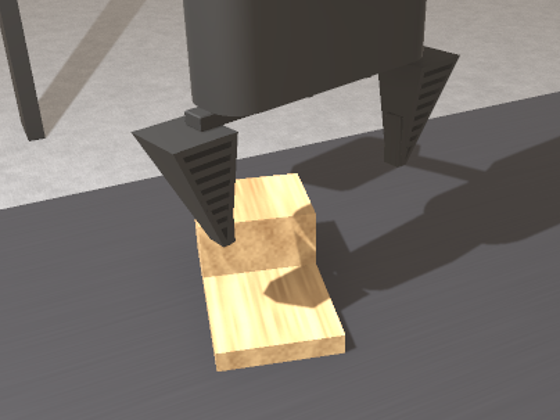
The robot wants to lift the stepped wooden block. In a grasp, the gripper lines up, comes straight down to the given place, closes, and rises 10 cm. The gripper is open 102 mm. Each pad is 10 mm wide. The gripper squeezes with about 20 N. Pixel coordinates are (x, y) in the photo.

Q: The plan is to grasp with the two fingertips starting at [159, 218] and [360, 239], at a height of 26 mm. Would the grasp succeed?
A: Yes.
